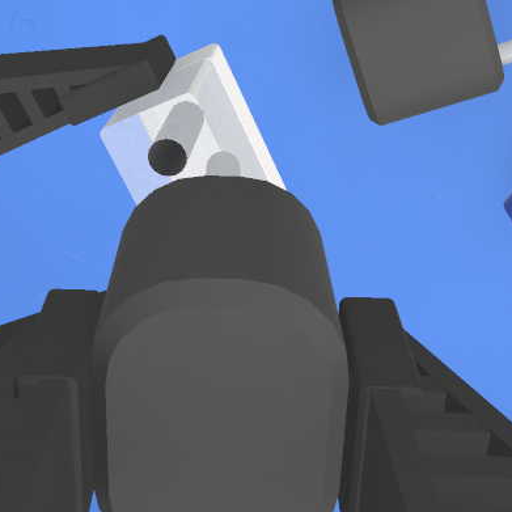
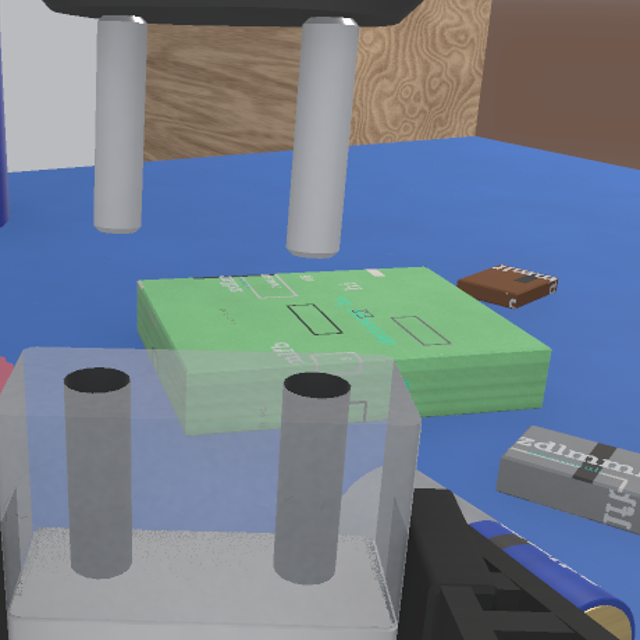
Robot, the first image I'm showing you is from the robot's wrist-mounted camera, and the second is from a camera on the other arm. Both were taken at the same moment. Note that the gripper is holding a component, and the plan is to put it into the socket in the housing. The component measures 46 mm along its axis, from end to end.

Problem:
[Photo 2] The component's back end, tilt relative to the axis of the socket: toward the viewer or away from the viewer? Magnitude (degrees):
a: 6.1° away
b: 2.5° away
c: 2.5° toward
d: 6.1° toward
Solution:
a
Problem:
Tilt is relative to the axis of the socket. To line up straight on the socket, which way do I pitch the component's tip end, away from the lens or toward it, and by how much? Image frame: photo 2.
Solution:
Away from the lens, 6.1°
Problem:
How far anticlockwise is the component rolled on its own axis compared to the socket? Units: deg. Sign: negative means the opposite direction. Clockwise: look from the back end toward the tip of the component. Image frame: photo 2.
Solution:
-26.2
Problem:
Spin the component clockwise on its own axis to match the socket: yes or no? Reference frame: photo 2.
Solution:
no
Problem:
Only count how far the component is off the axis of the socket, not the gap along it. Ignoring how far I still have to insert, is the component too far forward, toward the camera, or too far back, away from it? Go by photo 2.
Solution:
It's too far back.
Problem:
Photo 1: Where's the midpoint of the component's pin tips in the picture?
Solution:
[221, 231]
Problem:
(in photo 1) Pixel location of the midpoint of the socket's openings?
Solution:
[195, 213]
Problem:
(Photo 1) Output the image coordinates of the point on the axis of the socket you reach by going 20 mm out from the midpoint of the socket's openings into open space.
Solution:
[172, 276]
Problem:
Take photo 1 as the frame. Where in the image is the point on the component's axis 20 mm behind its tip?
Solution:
[219, 302]
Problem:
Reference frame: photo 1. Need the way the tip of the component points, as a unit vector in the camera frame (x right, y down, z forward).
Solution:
[0.04, -0.39, 0.92]
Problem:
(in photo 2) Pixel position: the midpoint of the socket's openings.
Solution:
[206, 382]
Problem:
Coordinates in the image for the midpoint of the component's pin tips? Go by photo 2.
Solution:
[209, 242]
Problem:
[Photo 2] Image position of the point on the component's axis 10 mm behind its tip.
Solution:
[215, 124]
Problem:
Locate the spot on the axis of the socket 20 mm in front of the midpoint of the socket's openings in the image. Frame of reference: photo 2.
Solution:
[211, 147]
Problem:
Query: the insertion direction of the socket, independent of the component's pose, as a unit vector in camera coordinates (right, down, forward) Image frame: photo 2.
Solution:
[-0.01, 0.92, 0.38]
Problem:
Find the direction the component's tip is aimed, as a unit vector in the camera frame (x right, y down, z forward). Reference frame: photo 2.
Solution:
[-0.04, 0.96, 0.28]
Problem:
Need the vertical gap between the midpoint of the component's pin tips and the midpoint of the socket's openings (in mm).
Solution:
11
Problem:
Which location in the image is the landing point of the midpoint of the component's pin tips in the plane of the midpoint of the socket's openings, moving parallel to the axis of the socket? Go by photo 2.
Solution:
[207, 357]
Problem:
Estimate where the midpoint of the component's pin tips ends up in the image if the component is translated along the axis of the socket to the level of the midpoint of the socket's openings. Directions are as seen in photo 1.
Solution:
[230, 199]
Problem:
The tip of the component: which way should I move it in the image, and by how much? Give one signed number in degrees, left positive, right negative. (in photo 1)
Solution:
-5.7°
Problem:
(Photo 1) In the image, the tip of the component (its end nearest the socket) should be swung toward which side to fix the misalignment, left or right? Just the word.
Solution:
right
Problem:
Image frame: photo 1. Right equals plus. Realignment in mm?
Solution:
-4 mm
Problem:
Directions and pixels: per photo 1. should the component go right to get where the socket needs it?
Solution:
no
